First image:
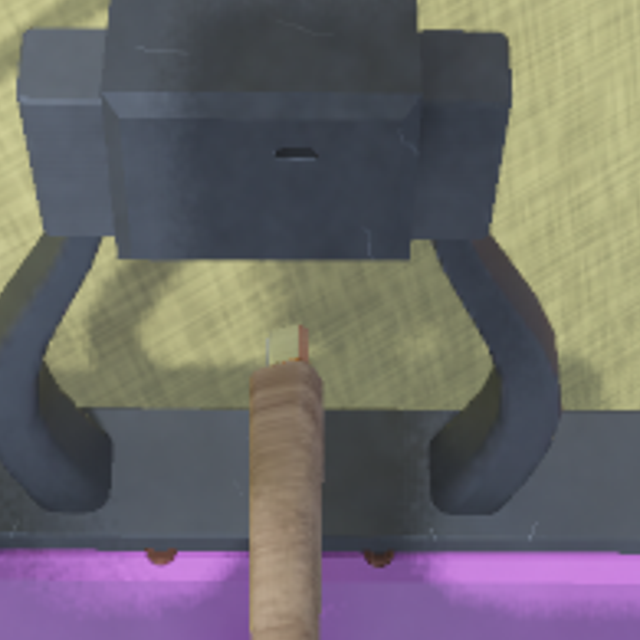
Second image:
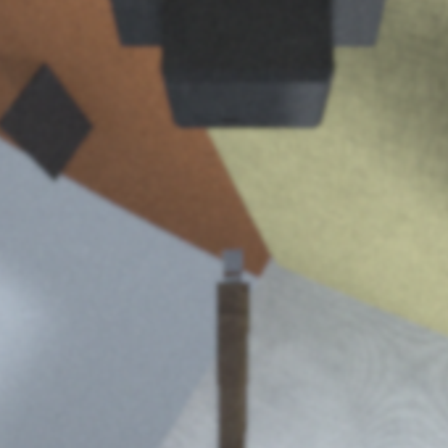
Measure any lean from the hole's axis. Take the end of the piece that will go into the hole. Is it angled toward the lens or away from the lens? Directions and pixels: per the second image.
Toward the lens
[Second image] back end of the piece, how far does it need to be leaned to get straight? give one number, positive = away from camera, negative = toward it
-3°
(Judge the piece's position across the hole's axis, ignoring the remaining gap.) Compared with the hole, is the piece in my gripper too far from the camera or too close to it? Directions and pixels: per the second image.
It's too far from the camera.
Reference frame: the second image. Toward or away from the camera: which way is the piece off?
Away from the camera
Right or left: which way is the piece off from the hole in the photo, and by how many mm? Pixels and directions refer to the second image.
Right, 0.9 mm
